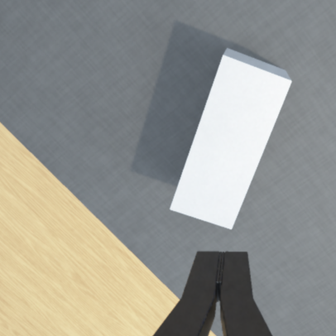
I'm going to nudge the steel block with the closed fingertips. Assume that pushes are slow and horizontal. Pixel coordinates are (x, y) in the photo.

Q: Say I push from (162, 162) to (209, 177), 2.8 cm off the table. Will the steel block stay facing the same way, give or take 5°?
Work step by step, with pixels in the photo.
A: In the photo, it goes mostly right.
The center of mass is at (229, 137).
The push's line passes below the center of mass.
Pushing right, below the center of mass, turns it counterclockwise.
Answer: No
